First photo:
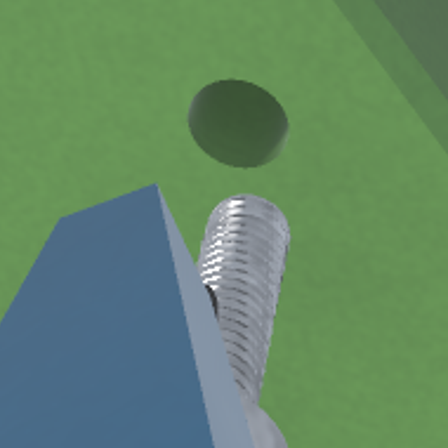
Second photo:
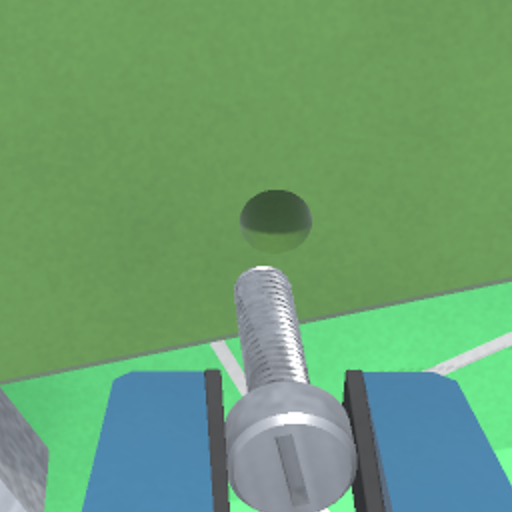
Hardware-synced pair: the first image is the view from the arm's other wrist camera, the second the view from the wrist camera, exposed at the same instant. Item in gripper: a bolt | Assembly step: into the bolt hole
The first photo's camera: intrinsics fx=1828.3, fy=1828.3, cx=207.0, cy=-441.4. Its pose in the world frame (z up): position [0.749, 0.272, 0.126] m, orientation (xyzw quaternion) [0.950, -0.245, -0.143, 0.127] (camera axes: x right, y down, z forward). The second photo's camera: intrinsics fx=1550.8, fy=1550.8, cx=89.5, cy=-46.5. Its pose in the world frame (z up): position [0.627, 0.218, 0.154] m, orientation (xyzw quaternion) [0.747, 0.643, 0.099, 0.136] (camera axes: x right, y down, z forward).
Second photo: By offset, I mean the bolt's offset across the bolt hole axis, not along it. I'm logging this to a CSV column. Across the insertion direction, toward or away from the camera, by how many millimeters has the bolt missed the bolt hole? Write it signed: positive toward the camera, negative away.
-1.5

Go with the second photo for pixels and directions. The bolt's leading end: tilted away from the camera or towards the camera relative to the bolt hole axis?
Towards

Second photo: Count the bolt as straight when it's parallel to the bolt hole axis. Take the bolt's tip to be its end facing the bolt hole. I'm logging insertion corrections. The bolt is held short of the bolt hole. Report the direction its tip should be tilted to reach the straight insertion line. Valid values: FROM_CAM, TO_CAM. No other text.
FROM_CAM

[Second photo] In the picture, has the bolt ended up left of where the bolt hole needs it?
Yes

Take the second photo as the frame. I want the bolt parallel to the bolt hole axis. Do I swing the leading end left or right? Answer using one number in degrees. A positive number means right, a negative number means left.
1
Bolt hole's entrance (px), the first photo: (238, 124)
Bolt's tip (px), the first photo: (249, 228)
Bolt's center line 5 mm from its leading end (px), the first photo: (236, 283)
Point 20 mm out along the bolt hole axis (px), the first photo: (164, 350)
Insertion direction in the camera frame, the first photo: [0.21, -0.31, 0.93]
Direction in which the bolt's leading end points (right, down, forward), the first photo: [0.16, -0.27, 0.95]
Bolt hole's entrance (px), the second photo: (275, 221)
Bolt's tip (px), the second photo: (262, 288)
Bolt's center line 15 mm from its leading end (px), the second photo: (281, 403)
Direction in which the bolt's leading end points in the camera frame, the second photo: [0.00, -0.39, 0.92]
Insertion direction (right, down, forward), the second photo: [0.03, -0.33, 0.94]
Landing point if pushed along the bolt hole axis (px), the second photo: (255, 239)
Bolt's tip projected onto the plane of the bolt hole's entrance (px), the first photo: (274, 142)
